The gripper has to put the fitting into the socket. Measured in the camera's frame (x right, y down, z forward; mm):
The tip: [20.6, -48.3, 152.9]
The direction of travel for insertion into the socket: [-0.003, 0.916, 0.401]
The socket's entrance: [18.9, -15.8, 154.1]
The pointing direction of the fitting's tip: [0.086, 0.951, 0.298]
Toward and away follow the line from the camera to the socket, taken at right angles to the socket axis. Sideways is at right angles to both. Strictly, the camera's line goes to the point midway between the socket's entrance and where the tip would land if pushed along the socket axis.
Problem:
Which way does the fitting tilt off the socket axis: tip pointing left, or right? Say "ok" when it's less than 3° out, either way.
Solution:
Right

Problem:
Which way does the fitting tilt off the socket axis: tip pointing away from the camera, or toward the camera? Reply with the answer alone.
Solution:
Toward

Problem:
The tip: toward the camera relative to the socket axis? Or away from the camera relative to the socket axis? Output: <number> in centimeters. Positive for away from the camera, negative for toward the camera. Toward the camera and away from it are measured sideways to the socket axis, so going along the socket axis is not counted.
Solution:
1.20
